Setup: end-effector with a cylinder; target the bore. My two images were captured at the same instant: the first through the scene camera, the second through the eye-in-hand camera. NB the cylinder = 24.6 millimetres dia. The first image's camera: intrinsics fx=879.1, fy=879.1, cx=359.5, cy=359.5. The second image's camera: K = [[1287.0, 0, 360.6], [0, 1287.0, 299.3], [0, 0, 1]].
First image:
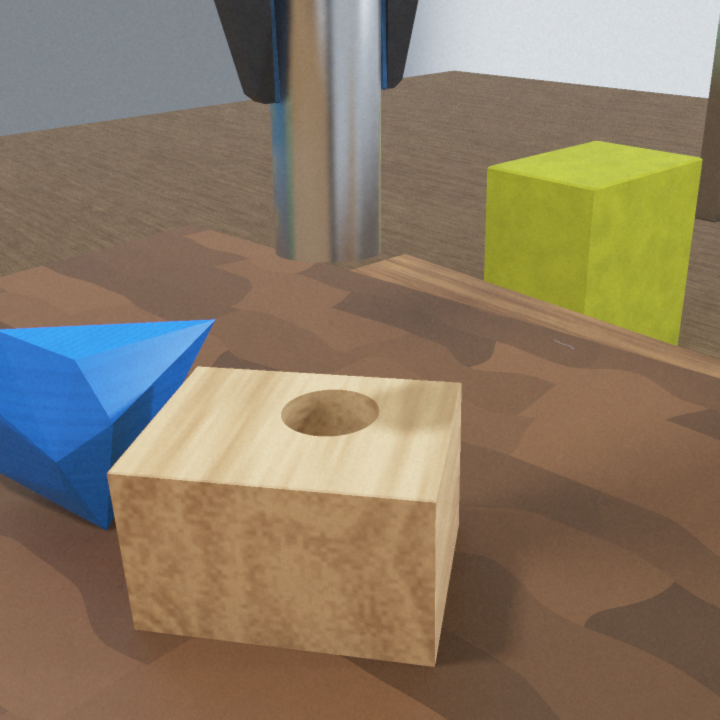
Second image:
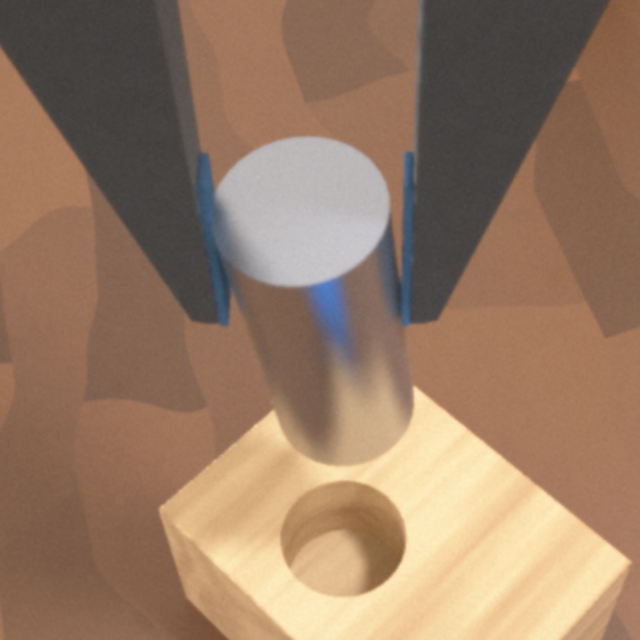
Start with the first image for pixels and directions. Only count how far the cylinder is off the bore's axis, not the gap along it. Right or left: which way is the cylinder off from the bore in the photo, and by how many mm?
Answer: Right, 1.4 mm

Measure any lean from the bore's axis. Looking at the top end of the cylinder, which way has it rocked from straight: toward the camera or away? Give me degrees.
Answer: Away from the camera, 6°

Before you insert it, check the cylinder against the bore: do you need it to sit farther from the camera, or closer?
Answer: Farther

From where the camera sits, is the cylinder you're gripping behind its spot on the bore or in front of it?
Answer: In front

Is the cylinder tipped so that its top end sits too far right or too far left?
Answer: right

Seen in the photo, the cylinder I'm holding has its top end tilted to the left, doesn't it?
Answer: No
